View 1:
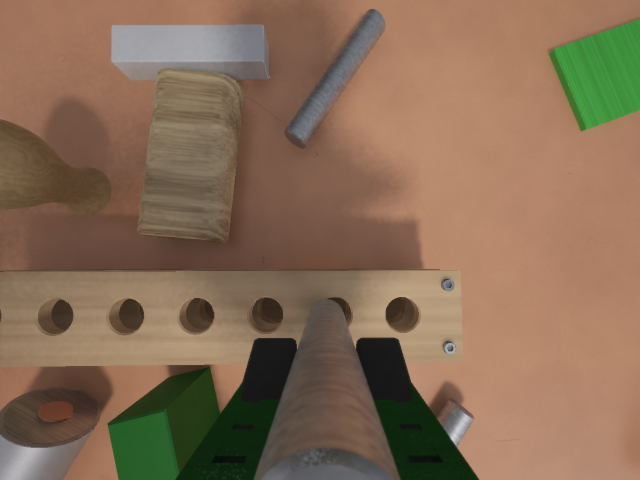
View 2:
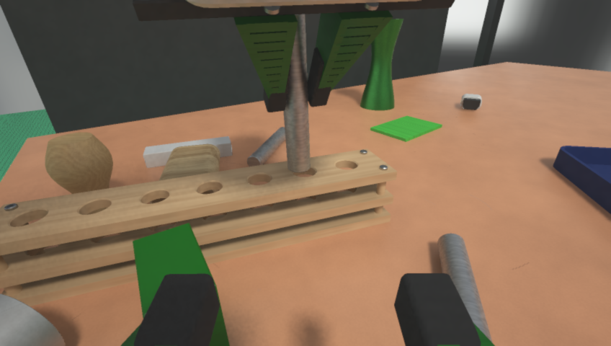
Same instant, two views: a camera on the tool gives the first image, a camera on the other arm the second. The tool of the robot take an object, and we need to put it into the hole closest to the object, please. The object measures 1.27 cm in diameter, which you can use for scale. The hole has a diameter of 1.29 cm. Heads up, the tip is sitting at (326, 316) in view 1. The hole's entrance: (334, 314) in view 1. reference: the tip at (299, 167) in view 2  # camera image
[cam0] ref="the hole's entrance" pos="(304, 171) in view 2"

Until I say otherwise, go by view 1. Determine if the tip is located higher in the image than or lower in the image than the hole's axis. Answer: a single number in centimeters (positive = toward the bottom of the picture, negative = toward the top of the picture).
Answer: 0.01
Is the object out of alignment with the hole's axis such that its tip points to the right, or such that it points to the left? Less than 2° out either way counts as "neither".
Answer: neither
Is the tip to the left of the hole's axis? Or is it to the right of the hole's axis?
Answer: left
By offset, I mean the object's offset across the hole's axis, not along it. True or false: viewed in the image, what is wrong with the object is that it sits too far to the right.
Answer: False
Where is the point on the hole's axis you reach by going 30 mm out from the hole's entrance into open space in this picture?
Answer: (341, 338)
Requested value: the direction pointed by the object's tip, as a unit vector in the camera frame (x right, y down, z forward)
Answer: [0.00, 0.05, 1.00]
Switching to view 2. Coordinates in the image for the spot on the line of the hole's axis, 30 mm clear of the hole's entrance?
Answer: (303, 119)
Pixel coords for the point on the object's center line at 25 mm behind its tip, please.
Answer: (296, 124)
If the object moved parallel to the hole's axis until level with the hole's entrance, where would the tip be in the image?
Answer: (299, 172)
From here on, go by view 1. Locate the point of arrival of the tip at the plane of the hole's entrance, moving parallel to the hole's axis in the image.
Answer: (326, 314)
